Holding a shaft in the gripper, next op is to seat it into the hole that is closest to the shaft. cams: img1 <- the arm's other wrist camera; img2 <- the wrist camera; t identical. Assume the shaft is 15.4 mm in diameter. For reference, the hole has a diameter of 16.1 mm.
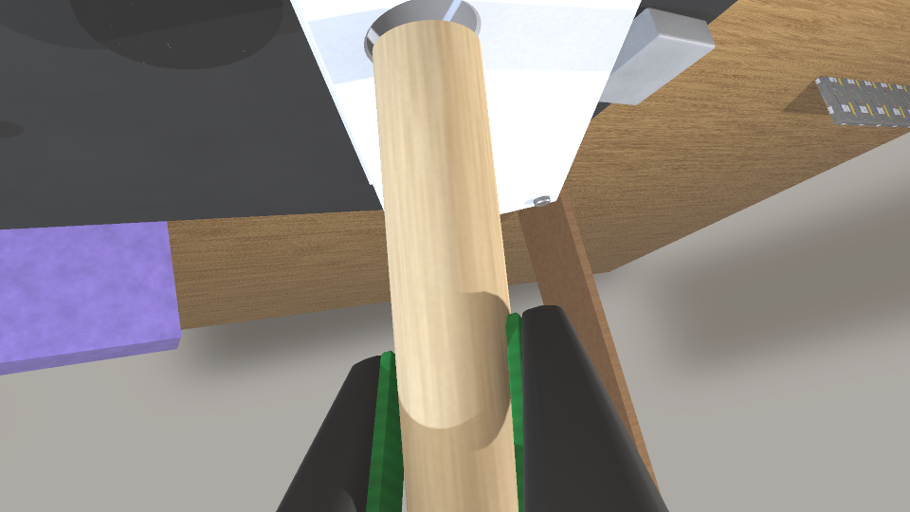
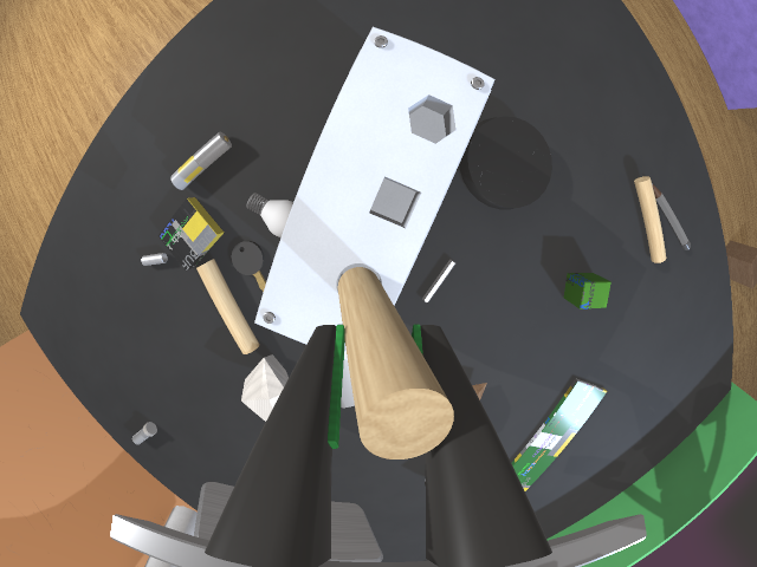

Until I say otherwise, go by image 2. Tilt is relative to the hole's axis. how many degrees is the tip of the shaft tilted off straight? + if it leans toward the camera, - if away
-2°
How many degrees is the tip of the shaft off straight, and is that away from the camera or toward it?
2°, away from the camera
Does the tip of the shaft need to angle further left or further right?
Further right
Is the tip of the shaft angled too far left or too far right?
Too far left
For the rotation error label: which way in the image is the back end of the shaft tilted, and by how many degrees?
Right, 9°
